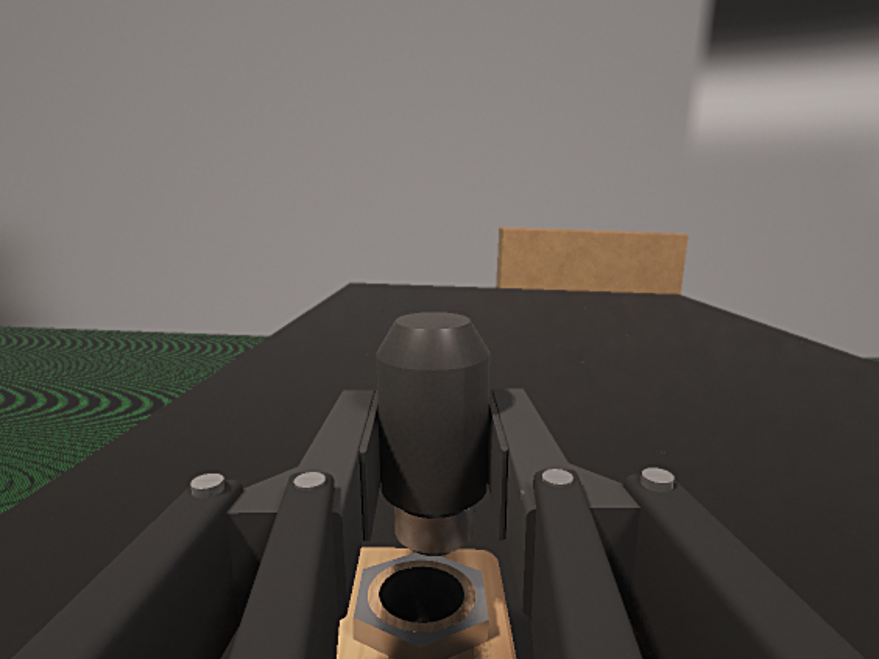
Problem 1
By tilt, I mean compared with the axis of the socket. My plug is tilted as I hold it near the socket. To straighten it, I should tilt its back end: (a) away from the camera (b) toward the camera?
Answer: a
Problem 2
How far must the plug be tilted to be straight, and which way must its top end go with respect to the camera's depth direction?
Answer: 3 degrees, top end away from the camera
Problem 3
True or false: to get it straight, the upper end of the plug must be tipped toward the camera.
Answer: False
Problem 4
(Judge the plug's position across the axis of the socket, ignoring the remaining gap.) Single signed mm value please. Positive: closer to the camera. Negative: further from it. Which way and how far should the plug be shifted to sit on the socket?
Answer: 7.9
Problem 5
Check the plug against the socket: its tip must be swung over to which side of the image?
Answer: Left
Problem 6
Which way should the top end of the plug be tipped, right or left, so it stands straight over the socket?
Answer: It should be tipped right.
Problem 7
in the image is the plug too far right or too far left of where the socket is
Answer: too far right
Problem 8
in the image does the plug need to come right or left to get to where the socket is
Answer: left
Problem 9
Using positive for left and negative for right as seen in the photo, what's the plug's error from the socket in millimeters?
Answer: -2.5 mm
